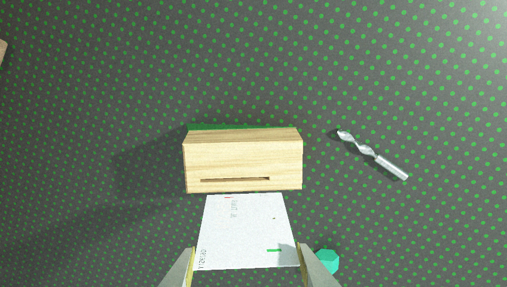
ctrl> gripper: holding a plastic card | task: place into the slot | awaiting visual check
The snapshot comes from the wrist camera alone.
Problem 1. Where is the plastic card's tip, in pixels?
(244, 194)

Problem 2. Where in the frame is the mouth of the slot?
(234, 179)

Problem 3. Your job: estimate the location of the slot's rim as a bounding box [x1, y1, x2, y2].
[199, 177, 269, 182]

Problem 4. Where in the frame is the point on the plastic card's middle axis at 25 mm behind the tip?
(244, 210)

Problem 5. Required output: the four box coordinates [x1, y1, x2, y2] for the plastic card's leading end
[209, 192, 279, 195]

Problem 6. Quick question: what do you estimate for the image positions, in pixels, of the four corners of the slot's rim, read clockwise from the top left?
(199, 179), (269, 177), (269, 180), (199, 182)

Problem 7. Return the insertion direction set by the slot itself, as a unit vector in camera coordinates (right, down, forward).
[-0.04, -0.29, 0.96]

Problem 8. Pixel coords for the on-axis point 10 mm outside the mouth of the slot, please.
(234, 184)

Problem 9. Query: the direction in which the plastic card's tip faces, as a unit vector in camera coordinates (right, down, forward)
[-0.04, -0.29, 0.96]

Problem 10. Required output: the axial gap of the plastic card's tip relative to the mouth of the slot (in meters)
0.0303

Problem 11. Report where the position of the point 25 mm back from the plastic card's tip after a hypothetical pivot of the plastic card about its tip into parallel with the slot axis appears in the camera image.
(244, 210)

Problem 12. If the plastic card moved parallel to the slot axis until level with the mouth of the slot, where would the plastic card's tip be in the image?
(243, 178)

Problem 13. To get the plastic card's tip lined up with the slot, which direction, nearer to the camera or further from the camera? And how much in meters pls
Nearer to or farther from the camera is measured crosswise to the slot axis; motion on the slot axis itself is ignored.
0.0015 m further

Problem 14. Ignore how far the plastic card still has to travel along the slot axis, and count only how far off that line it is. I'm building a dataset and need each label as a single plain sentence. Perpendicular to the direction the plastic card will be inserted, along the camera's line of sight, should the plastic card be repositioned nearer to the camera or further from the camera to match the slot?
It should be repositioned further from the camera.

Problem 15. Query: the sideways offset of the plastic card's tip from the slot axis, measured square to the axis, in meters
0.0077
